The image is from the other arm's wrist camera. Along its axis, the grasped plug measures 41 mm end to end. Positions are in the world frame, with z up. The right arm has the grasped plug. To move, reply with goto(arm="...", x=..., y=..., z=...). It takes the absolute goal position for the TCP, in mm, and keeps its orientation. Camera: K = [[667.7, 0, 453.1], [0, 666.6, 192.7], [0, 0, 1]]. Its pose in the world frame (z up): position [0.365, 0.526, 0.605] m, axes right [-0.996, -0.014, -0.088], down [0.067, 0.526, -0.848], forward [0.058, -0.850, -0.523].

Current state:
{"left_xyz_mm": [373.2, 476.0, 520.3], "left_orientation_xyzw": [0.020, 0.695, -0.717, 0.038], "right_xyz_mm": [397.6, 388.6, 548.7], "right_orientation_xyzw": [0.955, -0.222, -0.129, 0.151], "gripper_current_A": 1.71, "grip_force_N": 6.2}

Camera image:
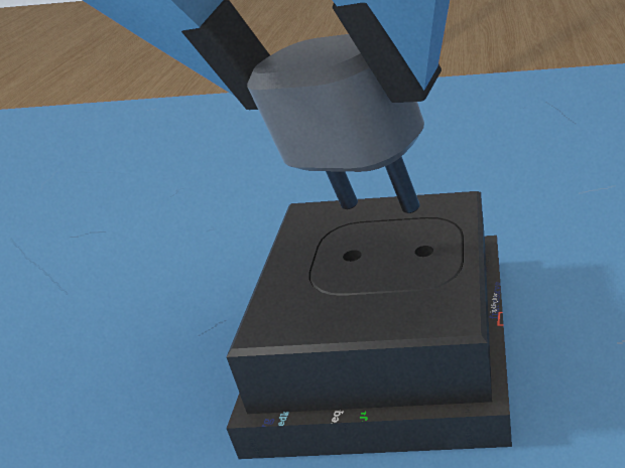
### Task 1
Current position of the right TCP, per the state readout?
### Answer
[397.6, 388.6, 548.7]
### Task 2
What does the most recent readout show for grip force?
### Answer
6.2 N
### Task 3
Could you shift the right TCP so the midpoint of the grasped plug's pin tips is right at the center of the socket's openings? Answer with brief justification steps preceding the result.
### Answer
Now at [397.6, 388.6, 548.7]
Move by [0.9, -4.3, -17.1]
x: 397.6 + 0.9 = 398.5
y: 388.6 - 4.3 = 384.3
z: 548.7 - 17.1 = 531.6
So: goto(arm="right", x=398.5, y=384.3, z=531.6)
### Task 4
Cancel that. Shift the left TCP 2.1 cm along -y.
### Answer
goto(arm="left", x=373.2, y=455.0, z=520.3)
